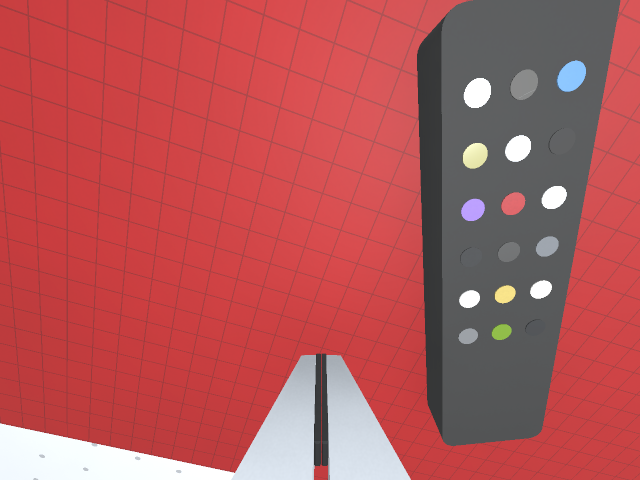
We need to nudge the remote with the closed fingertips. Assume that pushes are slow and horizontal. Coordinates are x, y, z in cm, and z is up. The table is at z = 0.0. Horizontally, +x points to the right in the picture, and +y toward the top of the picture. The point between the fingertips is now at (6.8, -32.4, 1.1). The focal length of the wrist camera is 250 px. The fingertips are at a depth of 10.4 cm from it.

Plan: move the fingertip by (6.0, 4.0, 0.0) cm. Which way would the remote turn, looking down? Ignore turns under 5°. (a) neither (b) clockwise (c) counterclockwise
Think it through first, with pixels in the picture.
The push goes from (321, 362) to (486, 277).
In the picture, it goes mostly right.
The center of mass is at (489, 272). Projected to the push's height, it's at (494, 276).
The push's line passes through the center of mass.
Pushing right, through the center of mass, slides it with almost no turn.
Answer: a

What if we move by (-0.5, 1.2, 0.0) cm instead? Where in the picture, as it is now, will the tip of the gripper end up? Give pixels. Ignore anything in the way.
(308, 339)
